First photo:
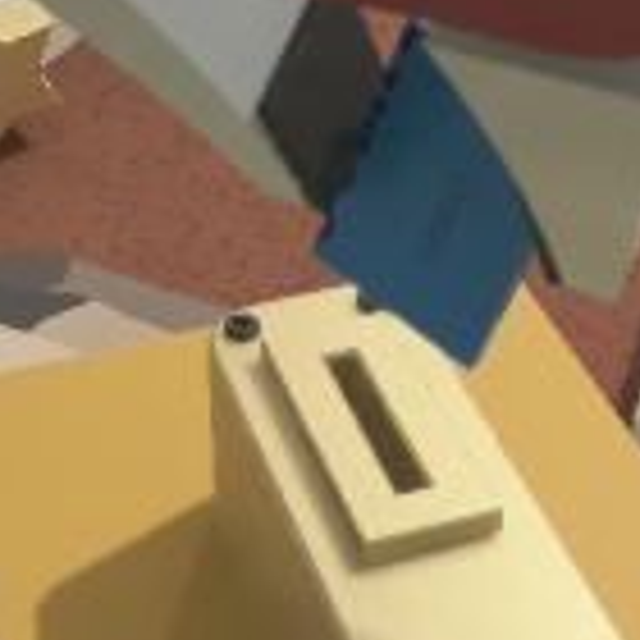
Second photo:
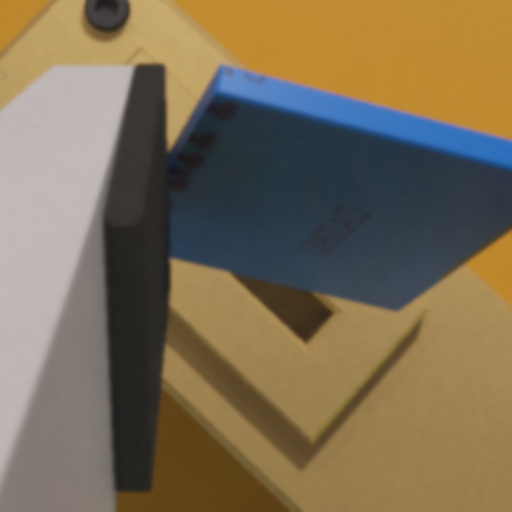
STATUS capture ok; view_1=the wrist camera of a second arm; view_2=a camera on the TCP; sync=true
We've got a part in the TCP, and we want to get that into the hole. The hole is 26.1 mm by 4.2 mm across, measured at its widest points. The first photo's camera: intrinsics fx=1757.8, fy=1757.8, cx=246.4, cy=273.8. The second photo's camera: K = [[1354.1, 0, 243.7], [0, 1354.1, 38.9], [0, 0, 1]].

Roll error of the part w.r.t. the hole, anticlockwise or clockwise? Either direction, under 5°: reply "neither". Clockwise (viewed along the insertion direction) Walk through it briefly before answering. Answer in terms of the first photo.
Across its lower end, its midline runs from x=313, y=250 to x=472, y=369
Matched to the hole, that would run from x=355, y=246 to x=430, y=376
So it's rolled about 32° anticlockwise
Answer: Anticlockwise
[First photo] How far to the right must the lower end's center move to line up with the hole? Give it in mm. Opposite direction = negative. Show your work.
Lower end at x=391, y=308, hole at x=374, y=417
Gap along the axis ≈ 21.8 mm
Pushed straight in, it lands at x=386, y=447
Its miss has a component of 12.7 px to the right
Scale that way ≈ 8.13 px/mm
Offset = 12.7 / 8.13 = 1.6 mm
Answer: -1.6
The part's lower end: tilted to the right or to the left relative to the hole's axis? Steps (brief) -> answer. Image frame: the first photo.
Lower end at x=391, y=308
20 mm back along its center line: x=457, y=165
If it were straight, that would be at x=396, y=164
The difference has a component of 61.7 px to the right
At about 9.29 px/mm, that's 61.7 / 9.29 = 6.6 mm
Its upper end leans asin(6.6 / 20) = 19° that way, so its lower end points to the left
Answer: Left
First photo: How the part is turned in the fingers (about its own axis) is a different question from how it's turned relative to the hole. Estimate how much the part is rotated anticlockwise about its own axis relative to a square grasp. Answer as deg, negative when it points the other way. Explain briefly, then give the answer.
Across its lower end, its midline runs from x=313, y=250 to x=472, y=369
Square in the fingers, that would run from x=305, y=255 to x=480, y=363
So it's rolled about 9° clockwise
Answer: -9
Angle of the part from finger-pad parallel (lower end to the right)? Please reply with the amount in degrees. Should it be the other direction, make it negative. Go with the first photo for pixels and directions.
-15
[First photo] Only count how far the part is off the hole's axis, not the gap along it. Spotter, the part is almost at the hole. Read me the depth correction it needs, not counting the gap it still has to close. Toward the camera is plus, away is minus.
-5.2 mm
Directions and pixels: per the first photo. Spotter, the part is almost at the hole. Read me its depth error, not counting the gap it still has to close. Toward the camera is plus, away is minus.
+5.2 mm
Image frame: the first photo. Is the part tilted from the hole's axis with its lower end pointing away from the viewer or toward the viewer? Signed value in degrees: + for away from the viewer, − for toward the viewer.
-6
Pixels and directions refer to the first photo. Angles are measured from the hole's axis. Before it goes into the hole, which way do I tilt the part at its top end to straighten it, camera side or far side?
Camera side
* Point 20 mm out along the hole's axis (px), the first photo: x=378, y=292
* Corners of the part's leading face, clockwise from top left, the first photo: x=308, y=253, x=319, y=248, x=477, y=366, x=467, y=372
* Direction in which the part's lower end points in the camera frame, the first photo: [-0.32, 0.79, 0.52]
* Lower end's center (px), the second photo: x=263, y=268
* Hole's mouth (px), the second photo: x=223, y=238
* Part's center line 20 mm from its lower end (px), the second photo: x=339, y=188
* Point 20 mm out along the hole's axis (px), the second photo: x=220, y=222
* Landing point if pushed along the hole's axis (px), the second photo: x=260, y=279
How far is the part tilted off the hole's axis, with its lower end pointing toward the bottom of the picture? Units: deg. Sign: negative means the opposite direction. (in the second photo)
13
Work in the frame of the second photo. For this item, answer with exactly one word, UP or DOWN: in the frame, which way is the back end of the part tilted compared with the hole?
UP
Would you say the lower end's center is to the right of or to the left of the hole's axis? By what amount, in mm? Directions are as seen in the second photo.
3.6 mm right
